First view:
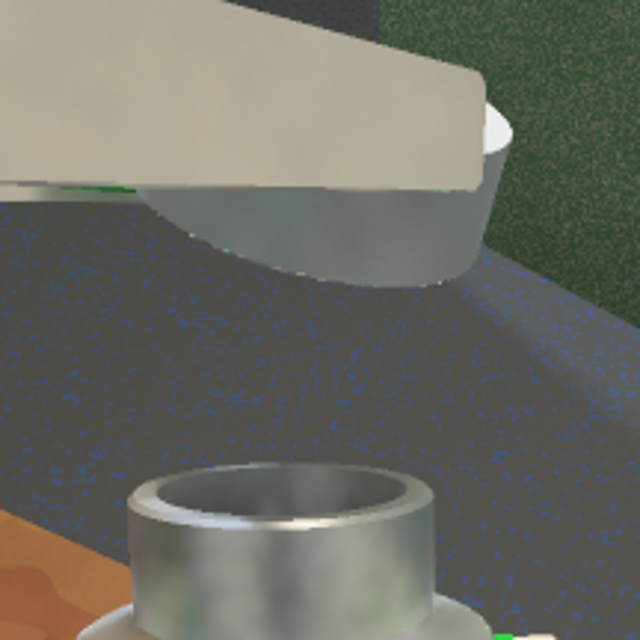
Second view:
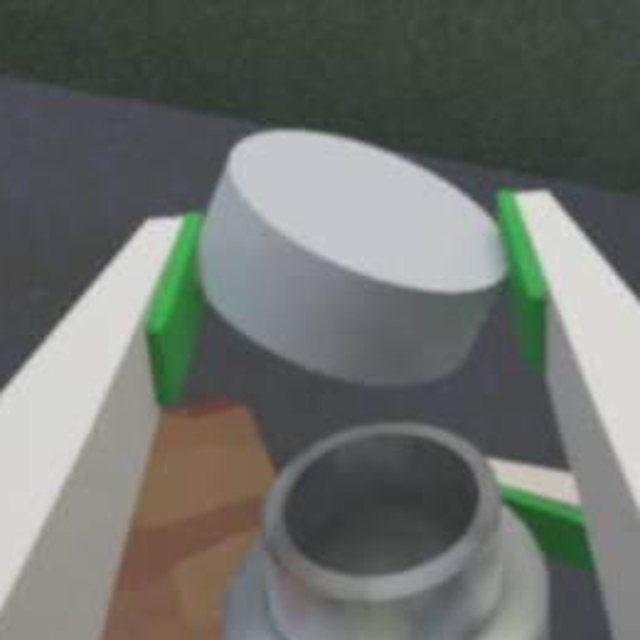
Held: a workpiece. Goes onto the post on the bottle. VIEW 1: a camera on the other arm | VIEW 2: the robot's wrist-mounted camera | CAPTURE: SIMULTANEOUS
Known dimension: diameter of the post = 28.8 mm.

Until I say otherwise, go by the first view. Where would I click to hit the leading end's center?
[308, 208]

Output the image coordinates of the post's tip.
[283, 488]

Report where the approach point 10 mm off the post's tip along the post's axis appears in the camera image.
[280, 383]

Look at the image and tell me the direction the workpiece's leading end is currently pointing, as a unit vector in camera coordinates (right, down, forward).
[-0.27, 0.81, 0.52]

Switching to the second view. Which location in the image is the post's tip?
[382, 498]

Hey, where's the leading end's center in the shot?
[336, 293]

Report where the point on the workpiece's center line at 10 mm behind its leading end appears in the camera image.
[368, 220]

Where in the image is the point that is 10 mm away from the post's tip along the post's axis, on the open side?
[378, 432]

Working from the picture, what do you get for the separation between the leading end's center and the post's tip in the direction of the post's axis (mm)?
26.0 mm

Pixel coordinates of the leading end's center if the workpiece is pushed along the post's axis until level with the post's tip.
[349, 471]

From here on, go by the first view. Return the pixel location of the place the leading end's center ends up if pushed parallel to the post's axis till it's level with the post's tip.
[314, 476]

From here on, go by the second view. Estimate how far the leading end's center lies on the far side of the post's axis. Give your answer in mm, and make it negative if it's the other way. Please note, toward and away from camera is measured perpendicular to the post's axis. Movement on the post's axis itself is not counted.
5.5

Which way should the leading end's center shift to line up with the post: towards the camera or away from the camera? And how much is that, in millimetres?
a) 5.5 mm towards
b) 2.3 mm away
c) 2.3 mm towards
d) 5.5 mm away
a

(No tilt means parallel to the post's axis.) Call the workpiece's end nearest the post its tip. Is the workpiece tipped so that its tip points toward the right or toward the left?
Its tip points toward the left.

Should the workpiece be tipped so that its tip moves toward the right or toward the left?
Its tip should move toward the right.

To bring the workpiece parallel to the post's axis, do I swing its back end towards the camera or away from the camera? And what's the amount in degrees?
towards, 1 degree

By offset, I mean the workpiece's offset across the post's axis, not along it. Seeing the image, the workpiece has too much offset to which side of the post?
The left

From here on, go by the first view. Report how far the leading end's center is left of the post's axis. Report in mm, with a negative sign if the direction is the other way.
-3.0

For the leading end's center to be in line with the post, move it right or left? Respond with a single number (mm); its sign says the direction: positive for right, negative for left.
-3.0

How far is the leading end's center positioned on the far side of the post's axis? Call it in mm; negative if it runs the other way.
5.9

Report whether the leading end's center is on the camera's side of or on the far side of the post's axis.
far side
